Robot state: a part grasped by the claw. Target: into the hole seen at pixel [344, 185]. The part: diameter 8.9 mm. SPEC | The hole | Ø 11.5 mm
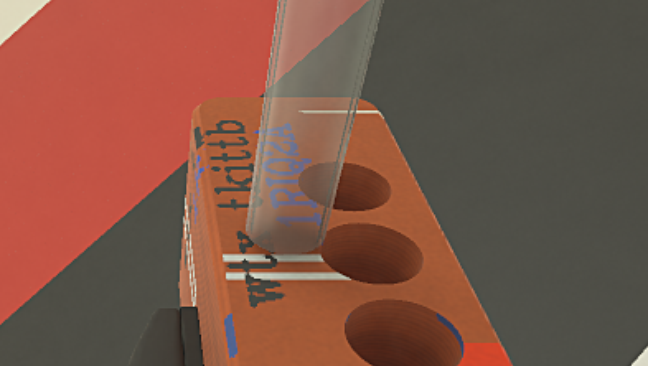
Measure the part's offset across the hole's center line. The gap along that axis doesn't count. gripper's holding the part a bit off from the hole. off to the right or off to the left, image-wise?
to the left

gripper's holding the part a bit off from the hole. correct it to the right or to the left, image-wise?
to the right

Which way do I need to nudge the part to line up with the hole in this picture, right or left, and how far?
Right, 5.5 mm

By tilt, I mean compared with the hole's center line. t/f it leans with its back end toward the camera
true

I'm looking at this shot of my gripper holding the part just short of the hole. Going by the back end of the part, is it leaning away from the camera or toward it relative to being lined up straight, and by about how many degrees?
Toward the camera, 2°

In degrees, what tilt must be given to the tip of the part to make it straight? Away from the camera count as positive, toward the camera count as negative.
-2°

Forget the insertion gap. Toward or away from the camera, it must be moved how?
Away from the camera
